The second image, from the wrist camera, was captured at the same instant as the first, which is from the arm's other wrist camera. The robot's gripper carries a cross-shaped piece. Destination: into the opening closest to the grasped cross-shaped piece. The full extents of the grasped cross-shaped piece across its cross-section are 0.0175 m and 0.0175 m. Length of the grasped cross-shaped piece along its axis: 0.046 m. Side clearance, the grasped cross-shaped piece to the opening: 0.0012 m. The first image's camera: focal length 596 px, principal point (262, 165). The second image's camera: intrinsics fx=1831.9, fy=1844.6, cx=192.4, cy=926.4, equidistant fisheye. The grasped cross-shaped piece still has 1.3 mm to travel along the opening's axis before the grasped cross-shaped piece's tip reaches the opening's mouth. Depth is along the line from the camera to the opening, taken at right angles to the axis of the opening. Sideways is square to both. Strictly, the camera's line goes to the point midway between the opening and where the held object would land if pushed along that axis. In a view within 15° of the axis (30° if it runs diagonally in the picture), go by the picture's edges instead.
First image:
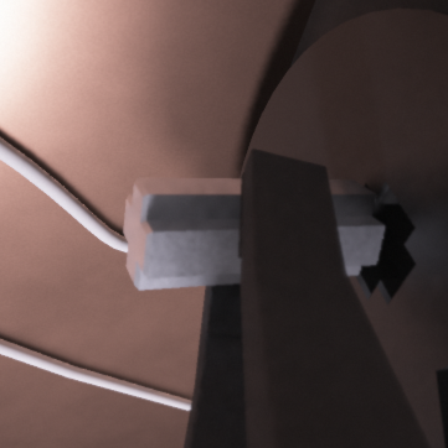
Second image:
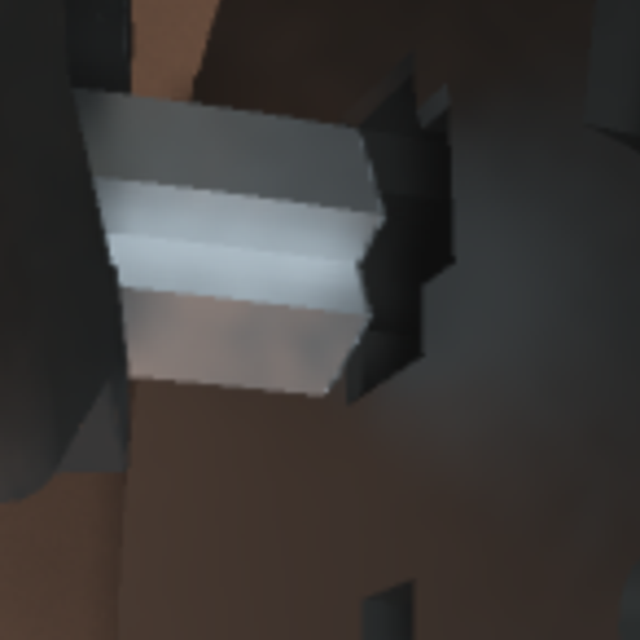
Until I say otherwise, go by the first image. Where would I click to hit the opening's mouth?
(376, 241)
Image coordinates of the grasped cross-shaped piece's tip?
(359, 226)
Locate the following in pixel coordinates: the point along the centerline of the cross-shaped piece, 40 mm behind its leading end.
(168, 232)
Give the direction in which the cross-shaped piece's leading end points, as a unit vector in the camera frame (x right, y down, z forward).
[0.91, 0.02, 0.42]
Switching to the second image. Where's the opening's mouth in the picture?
(379, 229)
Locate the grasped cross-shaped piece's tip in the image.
(333, 261)
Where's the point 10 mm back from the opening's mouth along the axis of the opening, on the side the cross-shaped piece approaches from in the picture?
(237, 209)
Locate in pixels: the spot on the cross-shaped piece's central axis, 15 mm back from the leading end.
(121, 235)
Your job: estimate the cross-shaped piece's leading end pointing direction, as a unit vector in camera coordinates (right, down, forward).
[0.95, 0.00, 0.32]
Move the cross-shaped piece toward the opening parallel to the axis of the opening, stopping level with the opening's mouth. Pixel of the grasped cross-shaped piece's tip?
(350, 264)
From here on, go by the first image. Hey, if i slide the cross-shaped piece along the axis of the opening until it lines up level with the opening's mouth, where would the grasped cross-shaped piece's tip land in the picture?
(364, 226)
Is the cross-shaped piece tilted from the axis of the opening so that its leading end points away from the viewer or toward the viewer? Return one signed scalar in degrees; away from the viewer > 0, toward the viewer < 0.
0
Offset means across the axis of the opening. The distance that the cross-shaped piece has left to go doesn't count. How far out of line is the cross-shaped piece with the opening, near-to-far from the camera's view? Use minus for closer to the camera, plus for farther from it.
+3.8 mm
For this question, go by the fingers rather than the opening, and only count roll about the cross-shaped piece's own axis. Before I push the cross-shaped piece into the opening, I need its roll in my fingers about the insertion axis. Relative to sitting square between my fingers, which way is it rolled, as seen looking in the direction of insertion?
Counterclockwise
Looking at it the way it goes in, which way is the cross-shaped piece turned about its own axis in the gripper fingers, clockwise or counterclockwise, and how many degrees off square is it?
24° counterclockwise
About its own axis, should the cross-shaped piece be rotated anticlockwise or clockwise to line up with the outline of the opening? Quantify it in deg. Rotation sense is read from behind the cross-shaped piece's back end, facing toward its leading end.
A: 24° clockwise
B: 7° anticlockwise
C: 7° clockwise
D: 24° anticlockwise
A
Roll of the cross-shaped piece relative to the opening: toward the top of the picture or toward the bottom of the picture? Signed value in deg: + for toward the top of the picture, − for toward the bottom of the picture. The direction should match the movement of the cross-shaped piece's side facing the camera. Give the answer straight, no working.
+24
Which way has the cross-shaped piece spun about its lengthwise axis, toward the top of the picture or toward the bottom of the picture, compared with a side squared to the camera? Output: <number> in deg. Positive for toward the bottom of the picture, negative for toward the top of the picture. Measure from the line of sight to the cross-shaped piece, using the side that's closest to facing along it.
+25
